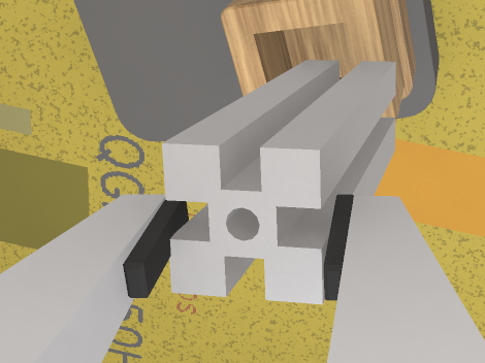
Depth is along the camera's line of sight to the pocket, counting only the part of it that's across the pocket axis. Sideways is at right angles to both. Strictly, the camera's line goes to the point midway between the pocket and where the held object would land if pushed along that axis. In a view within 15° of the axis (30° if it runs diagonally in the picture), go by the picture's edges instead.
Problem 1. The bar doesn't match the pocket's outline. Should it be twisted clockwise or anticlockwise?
anticlockwise
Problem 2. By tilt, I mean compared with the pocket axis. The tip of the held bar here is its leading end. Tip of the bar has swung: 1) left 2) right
2
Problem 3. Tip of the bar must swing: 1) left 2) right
1
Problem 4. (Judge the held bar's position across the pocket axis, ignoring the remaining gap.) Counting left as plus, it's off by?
-11 mm
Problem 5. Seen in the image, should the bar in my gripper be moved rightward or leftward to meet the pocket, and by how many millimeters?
Leftward, 11 mm
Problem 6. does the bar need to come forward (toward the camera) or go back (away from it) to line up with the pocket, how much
forward, 2 mm
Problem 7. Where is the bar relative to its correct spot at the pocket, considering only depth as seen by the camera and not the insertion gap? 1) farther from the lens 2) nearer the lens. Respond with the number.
1
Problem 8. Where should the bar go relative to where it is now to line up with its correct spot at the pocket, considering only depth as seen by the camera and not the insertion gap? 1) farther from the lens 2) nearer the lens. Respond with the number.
2
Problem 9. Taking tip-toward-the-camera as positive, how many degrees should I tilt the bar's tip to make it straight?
13 degrees
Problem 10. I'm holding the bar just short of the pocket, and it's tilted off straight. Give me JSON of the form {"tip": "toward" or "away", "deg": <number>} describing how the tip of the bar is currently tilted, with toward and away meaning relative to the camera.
{"tip": "away", "deg": 13}
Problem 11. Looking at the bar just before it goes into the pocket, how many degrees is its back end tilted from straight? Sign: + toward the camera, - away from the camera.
+13°
